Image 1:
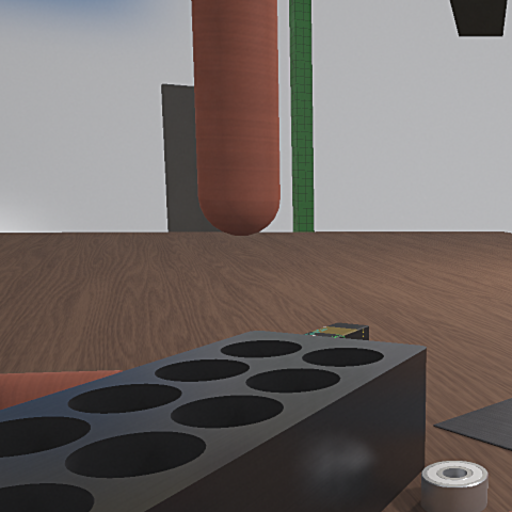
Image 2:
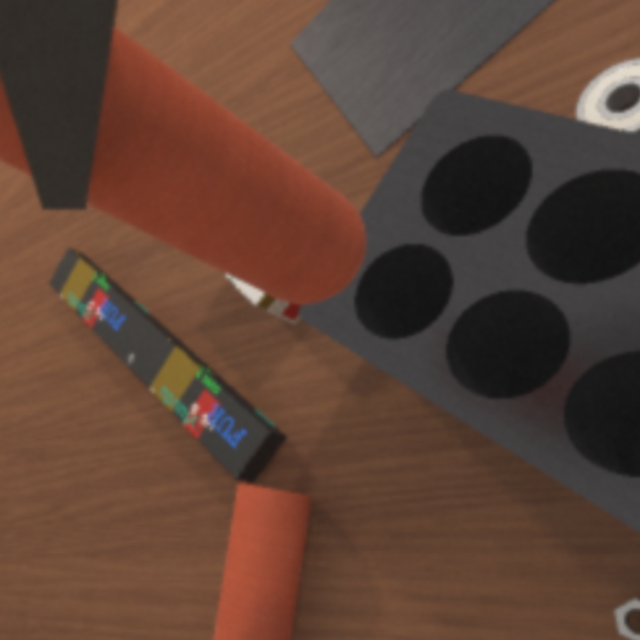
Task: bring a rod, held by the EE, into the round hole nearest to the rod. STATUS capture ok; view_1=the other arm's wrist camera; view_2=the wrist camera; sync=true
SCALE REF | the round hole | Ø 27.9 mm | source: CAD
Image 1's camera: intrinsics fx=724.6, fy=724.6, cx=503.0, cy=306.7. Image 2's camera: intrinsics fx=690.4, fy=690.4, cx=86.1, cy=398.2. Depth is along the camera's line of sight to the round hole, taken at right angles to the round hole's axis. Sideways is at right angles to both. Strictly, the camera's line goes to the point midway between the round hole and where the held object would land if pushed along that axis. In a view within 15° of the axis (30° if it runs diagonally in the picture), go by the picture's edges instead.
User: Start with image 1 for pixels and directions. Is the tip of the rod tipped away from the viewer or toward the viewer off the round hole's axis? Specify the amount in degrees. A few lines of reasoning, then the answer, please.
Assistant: If it were straight, the rod would be seen about 86° from end-on
It's seen about 85° from end-on
Its rear end leans 86 - 85 = 1° toward the viewer, so its tip points away from the viewer
Answer: 1° away
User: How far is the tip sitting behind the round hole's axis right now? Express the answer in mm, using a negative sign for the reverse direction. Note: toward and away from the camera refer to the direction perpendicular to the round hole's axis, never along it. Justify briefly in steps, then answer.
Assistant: Image 1: tip at [240, 235], round hole at [261, 348]
Image 2: tip at [333, 264], round hole at [401, 291]
Let g be the gap along the axis, d the offset away from image 1's camera, and s the offset to the right in image 1
s ≈ -5.9 mm
In image 1 it looks 39.0 mm out along the axis: 0.97 g + 0.22 d = 39.0
In image 2 it looks 2.8 mm across the axis (down is positive): 0.62 d - 0.78 s = 2.8
Solving: g = 40.9 mm, d = -2.9 mm
Answer: -2.9
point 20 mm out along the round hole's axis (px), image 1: [260, 293]
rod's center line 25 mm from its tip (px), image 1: [239, 160]
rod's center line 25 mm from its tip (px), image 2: [273, 227]
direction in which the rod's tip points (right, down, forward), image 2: [0.75, 0.19, 0.64]
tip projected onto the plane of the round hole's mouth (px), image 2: [410, 310]
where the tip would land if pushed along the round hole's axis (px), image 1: [244, 351]
